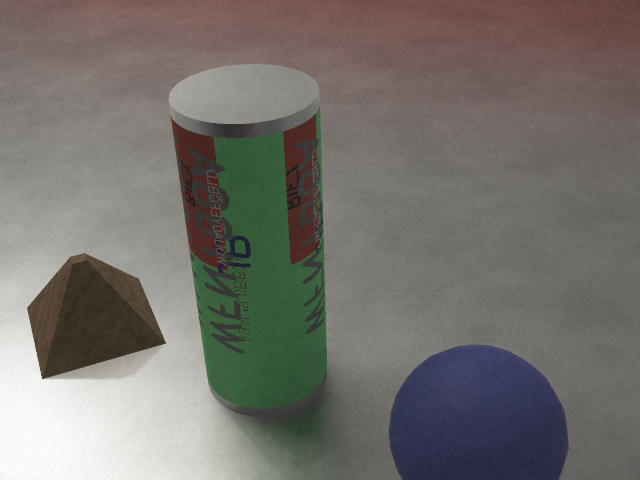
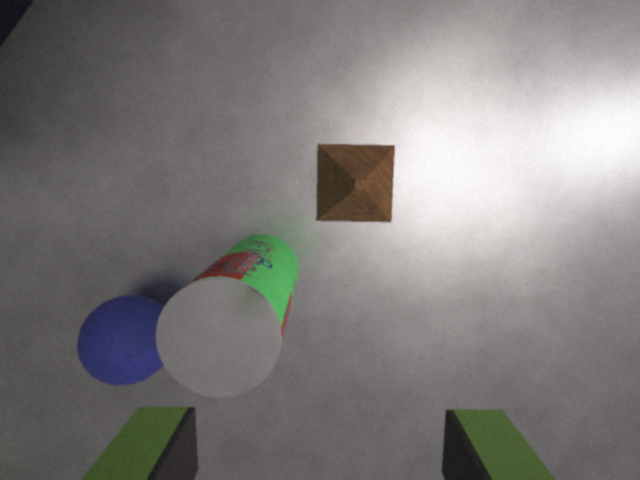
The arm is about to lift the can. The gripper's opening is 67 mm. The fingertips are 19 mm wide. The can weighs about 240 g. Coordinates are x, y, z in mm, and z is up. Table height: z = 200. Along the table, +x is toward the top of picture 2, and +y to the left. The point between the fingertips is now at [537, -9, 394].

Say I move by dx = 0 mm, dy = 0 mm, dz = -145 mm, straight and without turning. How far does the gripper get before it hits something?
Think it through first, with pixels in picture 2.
Path of the gripper's tip: [320, 439] to [321, 287]
Height above the table: 194 mm to 49 mm
After 61 mm, a finger hits the can at [239, 348].
Answer: About 61 mm

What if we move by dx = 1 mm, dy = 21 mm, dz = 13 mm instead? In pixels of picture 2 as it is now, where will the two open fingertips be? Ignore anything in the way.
[93, 467] and [371, 470]

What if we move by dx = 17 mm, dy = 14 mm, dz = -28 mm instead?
[178, 337] and [377, 338]

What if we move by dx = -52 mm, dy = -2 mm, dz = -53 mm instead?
[248, 464] and [404, 466]

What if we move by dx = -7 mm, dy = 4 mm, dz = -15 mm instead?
[200, 427] and [414, 429]
